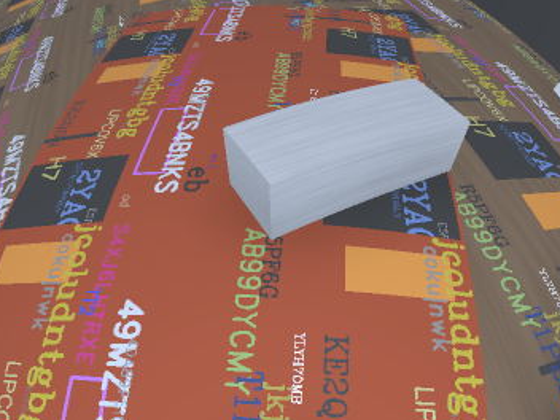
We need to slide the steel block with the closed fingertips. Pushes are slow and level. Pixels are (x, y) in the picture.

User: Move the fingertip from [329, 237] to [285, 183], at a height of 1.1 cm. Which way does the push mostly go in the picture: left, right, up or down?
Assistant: up

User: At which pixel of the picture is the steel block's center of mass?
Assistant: [351, 146]

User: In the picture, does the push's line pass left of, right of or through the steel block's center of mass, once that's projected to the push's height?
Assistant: Left of it

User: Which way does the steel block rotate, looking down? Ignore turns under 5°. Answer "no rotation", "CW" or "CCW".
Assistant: CW
